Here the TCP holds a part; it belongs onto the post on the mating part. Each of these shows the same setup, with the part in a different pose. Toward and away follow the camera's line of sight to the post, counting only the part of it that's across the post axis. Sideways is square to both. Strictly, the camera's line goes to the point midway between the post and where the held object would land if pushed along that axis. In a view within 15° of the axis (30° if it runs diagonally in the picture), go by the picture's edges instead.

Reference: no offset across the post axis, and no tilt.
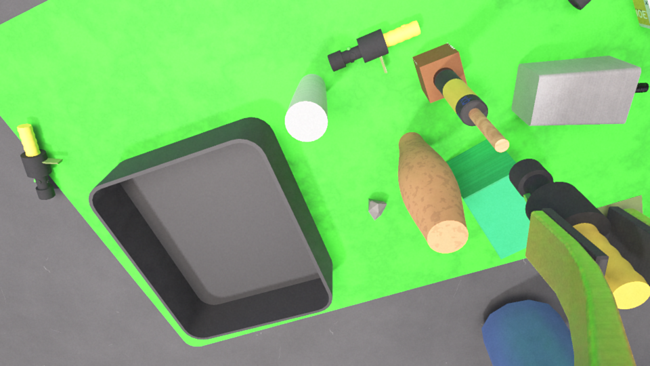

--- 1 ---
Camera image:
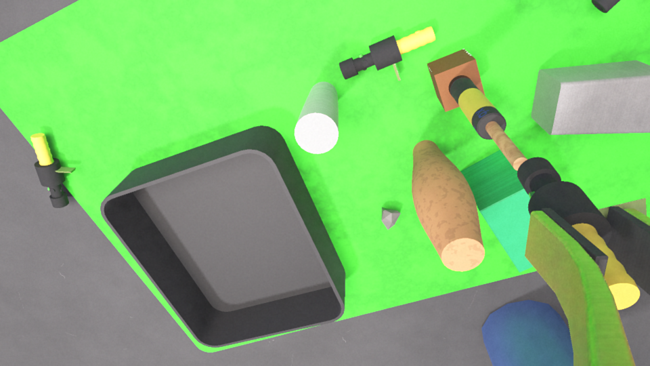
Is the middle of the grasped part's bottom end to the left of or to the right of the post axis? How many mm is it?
right, 2 mm

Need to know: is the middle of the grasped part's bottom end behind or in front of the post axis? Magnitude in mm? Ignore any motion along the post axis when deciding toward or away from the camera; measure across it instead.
in front, 2 mm
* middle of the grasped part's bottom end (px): (534, 171)
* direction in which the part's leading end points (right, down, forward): [0.11, -0.50, 0.86]

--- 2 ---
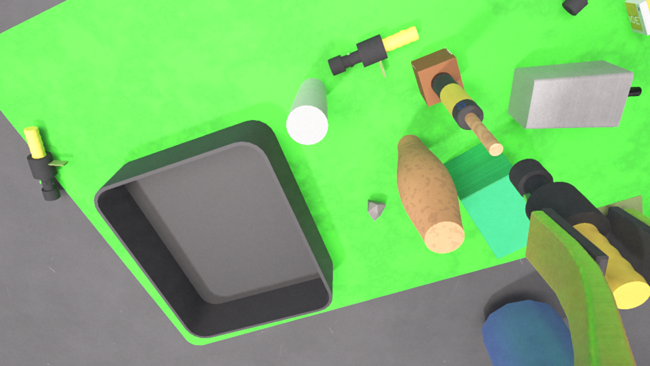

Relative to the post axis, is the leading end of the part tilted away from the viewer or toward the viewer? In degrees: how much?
0°

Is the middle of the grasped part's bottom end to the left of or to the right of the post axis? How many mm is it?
right, 3 mm

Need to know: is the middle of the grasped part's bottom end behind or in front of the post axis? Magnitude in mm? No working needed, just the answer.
in front, 3 mm
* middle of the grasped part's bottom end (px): (525, 172)
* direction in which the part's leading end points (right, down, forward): [0.02, -0.49, 0.87]

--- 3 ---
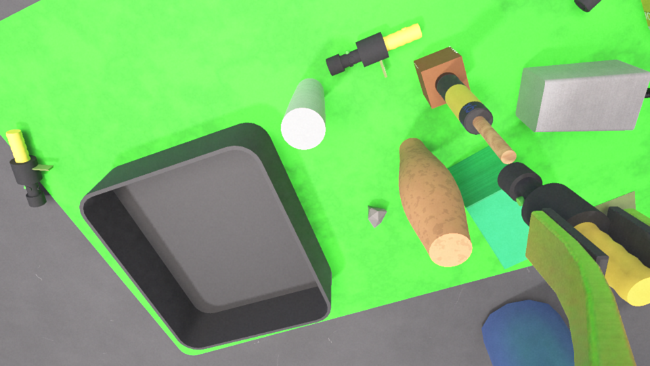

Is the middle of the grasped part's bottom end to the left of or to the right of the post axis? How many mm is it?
left, 3 mm
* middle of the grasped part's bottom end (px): (512, 176)
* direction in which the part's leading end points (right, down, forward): [-0.10, -0.45, 0.89]

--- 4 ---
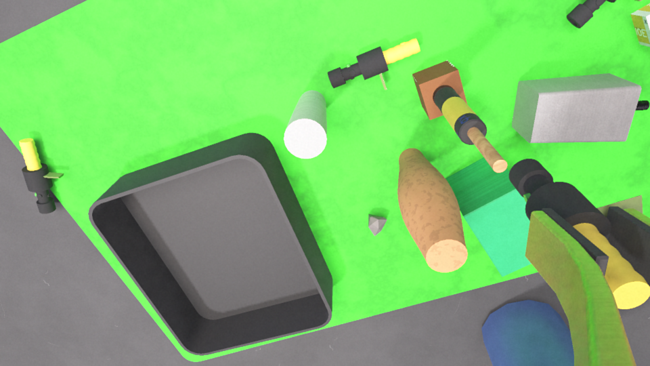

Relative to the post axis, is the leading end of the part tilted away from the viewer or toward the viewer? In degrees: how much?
toward, 1°

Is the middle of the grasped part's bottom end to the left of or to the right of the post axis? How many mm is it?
right, 5 mm

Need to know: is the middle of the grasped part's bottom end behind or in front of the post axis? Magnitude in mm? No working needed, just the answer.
in front, 3 mm
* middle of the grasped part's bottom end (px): (525, 172)
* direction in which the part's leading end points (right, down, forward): [0.02, -0.49, 0.87]

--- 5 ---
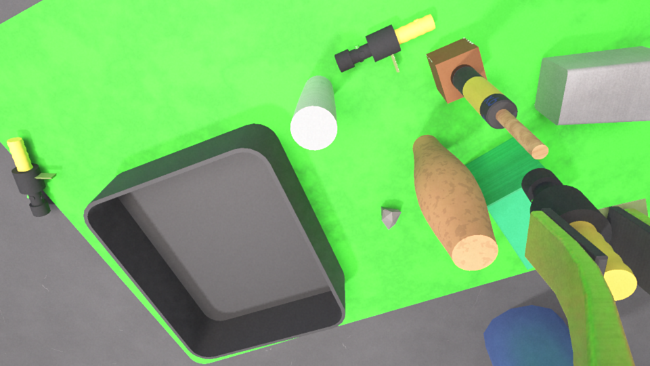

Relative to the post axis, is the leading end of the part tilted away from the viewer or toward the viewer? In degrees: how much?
away, 11°

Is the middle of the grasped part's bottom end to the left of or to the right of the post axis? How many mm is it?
left, 7 mm

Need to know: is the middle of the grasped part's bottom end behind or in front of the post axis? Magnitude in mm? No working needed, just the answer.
behind, 7 mm
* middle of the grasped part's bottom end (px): (538, 182)
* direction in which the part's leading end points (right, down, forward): [0.18, -0.39, 0.90]

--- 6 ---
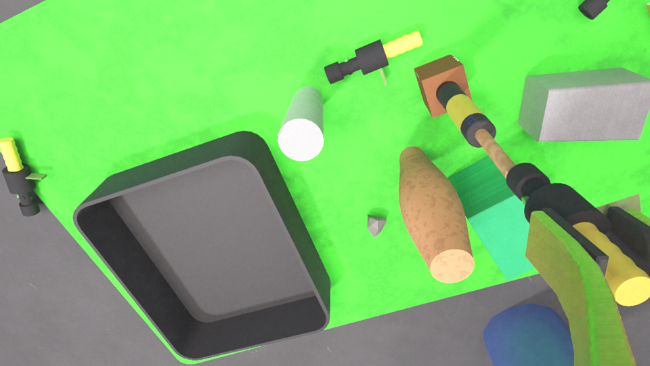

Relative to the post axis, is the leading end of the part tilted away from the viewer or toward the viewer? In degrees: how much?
away, 1°

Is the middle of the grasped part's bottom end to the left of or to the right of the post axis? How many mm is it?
right, 2 mm

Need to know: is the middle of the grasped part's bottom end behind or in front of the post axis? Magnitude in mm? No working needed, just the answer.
0 mm
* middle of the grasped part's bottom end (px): (522, 176)
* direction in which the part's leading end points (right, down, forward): [0.00, -0.45, 0.89]
